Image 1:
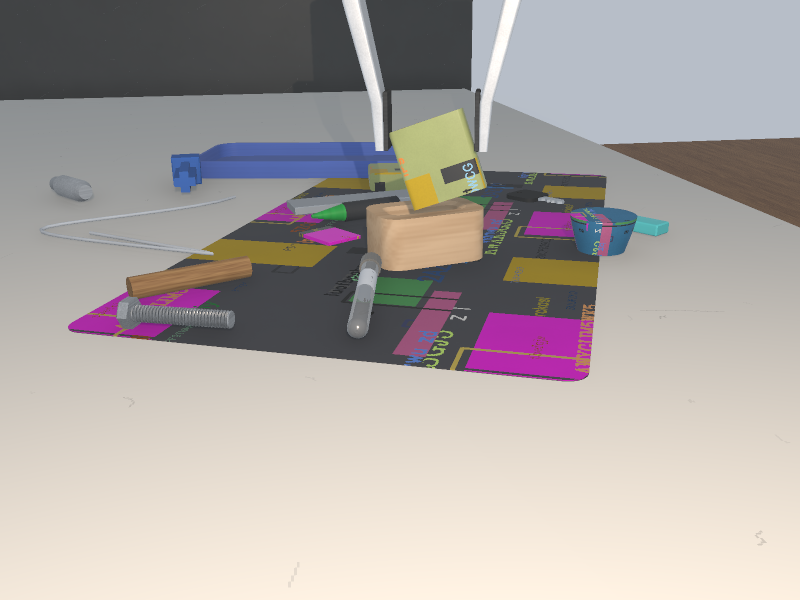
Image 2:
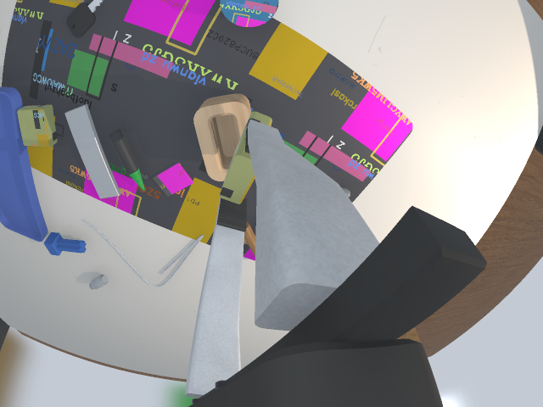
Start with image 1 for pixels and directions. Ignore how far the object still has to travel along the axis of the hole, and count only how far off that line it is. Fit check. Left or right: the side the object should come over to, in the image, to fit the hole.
Left
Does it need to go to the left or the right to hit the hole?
left
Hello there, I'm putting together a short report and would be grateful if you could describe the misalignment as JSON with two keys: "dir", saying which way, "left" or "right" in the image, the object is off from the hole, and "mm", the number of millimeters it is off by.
{"dir": "right", "mm": 14.0}
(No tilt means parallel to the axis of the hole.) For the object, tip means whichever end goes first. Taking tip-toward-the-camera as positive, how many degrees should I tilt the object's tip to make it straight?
-6.4 degrees
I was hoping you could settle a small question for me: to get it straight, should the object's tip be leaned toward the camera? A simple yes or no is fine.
No
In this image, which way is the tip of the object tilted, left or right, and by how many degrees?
Right, 18.2 degrees
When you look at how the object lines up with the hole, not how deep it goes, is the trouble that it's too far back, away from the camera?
No
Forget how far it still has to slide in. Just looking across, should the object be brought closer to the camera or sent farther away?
farther away
